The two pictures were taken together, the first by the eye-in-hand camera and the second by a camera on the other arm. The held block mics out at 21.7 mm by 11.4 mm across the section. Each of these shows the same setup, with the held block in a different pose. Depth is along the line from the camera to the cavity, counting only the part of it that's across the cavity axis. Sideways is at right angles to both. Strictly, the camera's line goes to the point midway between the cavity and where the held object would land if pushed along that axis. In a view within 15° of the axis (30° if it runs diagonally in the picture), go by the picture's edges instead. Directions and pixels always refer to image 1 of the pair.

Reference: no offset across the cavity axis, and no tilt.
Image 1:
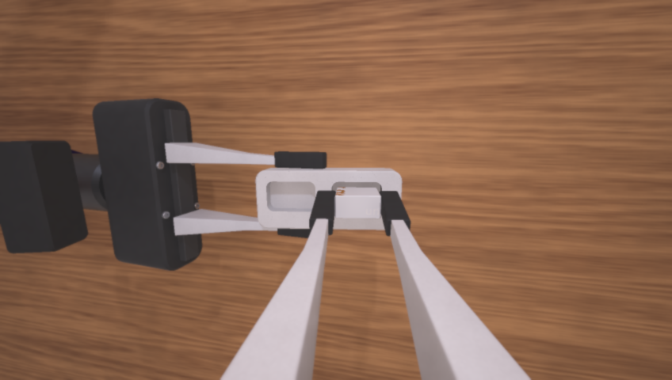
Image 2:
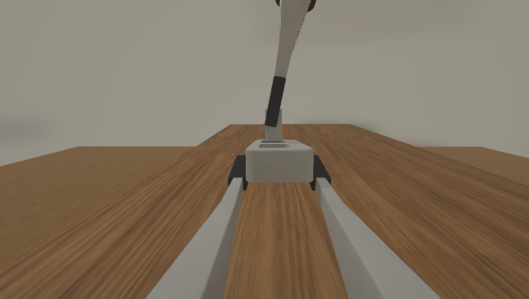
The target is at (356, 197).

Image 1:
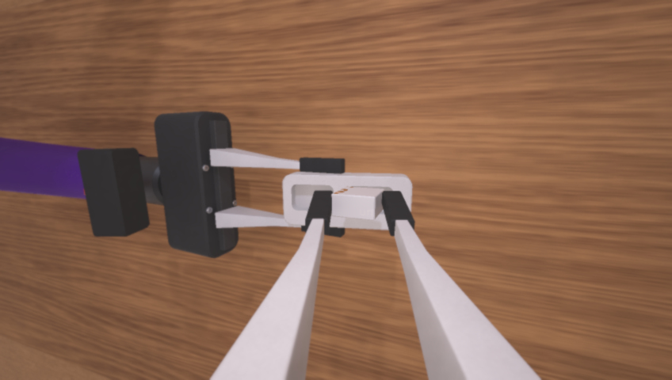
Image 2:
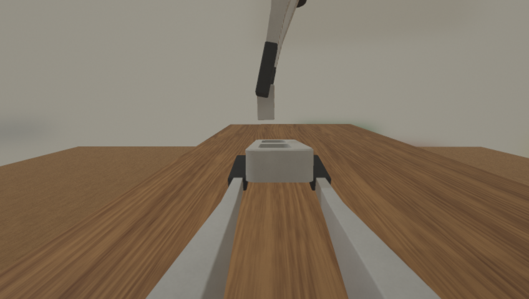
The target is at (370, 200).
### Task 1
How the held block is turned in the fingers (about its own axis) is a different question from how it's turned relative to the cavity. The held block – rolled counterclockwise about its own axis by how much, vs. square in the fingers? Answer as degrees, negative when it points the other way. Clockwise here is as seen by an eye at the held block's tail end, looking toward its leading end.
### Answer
0
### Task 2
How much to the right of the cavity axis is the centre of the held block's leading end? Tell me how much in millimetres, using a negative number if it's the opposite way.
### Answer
-2
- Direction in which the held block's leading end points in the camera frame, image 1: [0.36, -0.17, 0.92]
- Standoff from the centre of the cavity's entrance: 17 mm

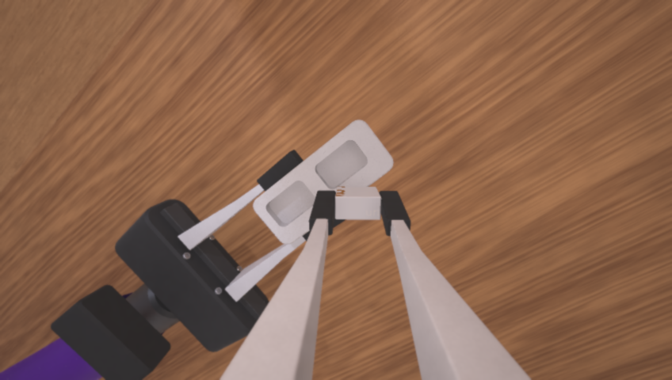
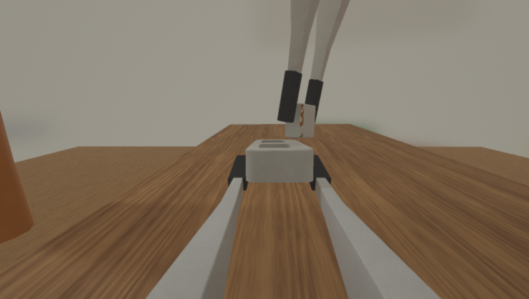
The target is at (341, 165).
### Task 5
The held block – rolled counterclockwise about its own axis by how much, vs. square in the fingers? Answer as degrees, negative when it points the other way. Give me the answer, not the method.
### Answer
0
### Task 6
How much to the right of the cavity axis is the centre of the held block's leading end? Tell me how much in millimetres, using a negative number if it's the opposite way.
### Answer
+9
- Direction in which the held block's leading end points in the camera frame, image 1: [0.04, -0.22, 0.97]
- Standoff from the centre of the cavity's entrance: 3 mm

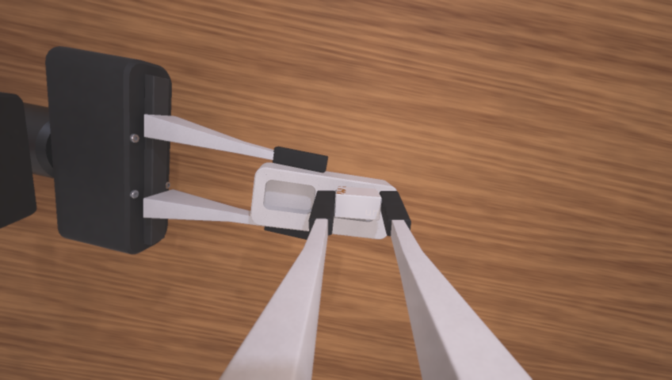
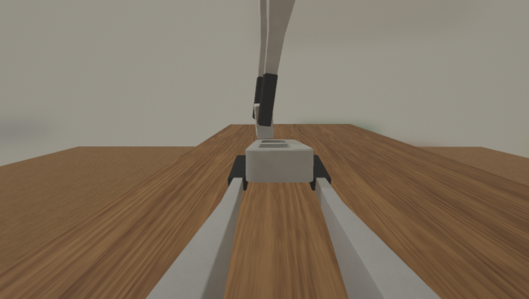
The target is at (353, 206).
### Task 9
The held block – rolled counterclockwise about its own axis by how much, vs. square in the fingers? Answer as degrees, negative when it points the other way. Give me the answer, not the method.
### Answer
-4
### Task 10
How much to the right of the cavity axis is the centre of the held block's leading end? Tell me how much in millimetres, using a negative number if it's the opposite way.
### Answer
+4
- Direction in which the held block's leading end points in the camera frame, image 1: [0.05, -0.18, 0.98]
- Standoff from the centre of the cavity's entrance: 4 mm
